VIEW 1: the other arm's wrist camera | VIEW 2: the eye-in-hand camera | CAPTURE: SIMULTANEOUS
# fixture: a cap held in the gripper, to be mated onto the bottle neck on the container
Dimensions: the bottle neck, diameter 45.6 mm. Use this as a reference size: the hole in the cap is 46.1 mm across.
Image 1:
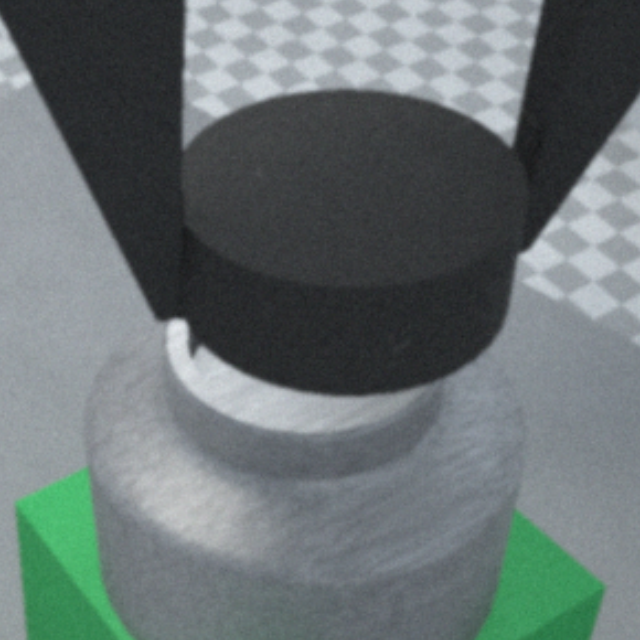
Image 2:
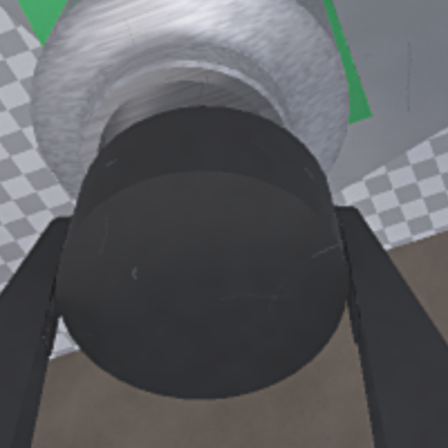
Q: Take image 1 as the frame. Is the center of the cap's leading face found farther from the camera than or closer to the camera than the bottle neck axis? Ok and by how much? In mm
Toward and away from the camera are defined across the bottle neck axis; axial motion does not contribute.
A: closer, 2.6 mm
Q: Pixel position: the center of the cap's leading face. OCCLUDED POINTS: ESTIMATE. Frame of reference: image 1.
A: [339, 286]
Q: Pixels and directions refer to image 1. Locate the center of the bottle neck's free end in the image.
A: [303, 336]
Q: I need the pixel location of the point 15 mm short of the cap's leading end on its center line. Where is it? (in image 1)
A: [344, 205]
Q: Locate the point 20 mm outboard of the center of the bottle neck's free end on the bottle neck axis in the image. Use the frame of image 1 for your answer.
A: [307, 235]
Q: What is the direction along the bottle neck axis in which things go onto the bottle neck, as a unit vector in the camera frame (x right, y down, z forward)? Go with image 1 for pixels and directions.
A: [0.08, 0.74, 0.67]
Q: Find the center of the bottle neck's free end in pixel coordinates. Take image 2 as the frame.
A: [187, 159]
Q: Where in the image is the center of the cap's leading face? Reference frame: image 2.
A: [205, 215]
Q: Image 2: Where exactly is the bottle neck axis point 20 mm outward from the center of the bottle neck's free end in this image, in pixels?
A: [182, 224]
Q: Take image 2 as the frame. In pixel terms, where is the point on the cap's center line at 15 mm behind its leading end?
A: [203, 272]
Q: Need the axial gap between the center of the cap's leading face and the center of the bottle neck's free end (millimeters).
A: 12.5 mm
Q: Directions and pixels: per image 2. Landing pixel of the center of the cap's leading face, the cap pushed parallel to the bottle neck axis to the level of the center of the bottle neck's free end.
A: [207, 175]
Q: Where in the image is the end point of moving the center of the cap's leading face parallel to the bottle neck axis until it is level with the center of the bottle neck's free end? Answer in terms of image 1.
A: [335, 348]
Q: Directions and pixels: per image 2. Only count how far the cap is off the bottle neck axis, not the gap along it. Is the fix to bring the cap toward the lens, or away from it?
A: Toward the lens, 3.8 mm.
